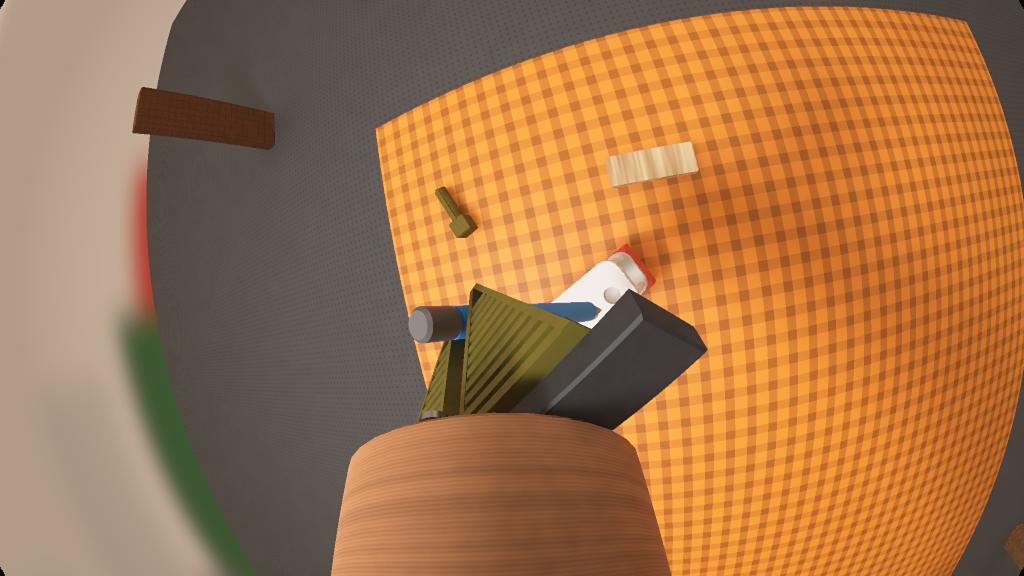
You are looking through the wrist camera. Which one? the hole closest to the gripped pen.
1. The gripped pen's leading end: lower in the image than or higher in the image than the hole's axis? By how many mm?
higher, 1.1 mm
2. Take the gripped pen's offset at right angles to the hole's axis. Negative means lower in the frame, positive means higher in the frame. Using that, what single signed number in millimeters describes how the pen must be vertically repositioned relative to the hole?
-1.1 mm
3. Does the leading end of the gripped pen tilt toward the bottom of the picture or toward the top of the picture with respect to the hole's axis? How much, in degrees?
down, 12.7°
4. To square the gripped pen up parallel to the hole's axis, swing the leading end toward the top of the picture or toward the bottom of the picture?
up
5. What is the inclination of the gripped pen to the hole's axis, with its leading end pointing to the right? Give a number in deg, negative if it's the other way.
8.0
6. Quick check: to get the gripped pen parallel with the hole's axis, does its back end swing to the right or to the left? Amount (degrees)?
right, 8.0°
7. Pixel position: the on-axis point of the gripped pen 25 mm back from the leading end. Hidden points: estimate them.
[582, 312]
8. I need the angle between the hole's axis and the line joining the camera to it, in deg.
19.0°
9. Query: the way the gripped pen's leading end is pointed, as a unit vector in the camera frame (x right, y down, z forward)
[0.58, 0.02, 0.81]
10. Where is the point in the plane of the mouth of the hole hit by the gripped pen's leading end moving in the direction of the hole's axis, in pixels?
[616, 294]
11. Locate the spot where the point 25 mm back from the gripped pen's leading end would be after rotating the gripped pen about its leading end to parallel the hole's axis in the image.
[587, 324]
